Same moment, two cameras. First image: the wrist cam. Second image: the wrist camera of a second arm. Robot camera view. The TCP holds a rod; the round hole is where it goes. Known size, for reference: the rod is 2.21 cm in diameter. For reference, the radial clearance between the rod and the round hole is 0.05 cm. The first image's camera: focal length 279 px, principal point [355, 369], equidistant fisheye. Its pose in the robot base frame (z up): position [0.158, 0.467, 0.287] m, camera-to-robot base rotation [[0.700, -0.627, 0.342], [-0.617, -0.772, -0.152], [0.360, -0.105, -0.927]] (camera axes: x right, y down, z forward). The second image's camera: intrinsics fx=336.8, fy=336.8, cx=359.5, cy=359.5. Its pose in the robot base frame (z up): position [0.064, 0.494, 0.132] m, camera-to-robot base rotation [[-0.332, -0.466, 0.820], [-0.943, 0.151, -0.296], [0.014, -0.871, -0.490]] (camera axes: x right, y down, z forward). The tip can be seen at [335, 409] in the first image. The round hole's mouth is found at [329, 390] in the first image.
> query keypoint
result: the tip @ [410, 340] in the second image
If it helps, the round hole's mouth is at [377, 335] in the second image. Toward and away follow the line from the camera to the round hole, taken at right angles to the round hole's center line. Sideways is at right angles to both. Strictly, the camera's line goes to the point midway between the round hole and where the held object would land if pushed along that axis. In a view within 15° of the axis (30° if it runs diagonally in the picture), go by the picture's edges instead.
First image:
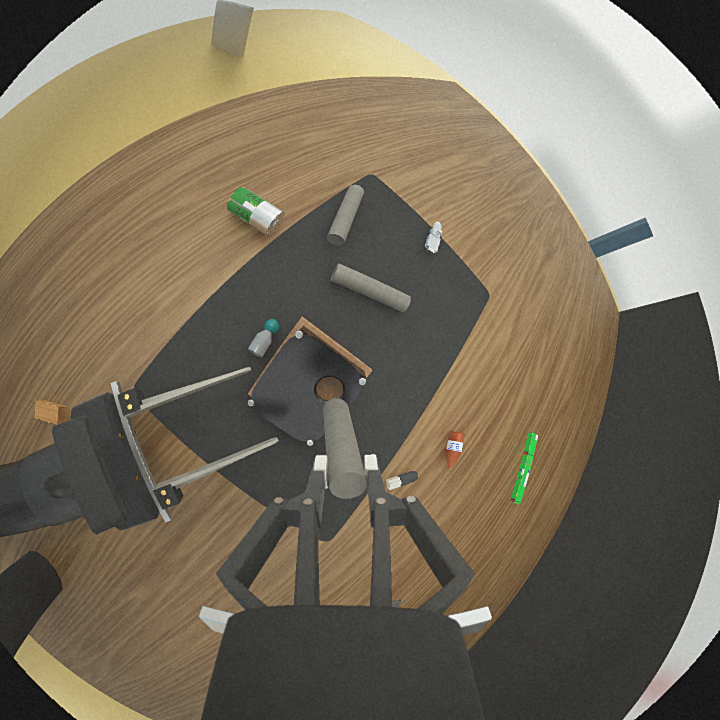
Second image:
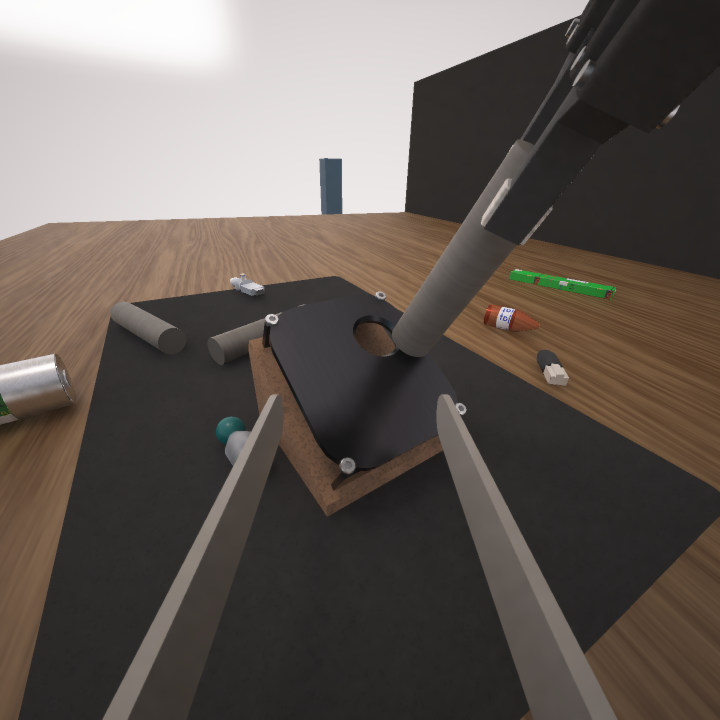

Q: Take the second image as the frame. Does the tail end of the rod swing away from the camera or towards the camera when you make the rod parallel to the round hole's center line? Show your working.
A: If it were straight, the rod would be seen about 46° from end-on
It's seen about 51° from end-on
Its tail end leans 51 - 46 = 5° away from the camera, so its tip points towards the camera
Final answer: towards

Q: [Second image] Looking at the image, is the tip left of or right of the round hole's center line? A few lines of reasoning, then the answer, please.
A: Tip at [410, 340], round hole at [377, 335]
Gap along the axis ≈ 2.9 mm
Pushed straight in, it lands at [408, 343]
Its miss has a component of 30.9 px right
Scale that way ≈ 1.88 px/mm
Offset = 30.9 / 1.88 = 16.4 mm
Final answer: right
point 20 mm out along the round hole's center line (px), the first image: [328, 400]
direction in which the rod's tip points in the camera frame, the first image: [-0.14, -0.35, 0.93]
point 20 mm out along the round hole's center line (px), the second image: [391, 309]
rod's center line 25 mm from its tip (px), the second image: [435, 307]
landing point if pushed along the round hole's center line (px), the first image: [335, 408]

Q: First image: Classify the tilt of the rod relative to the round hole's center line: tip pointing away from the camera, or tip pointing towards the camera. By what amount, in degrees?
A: 2° towards
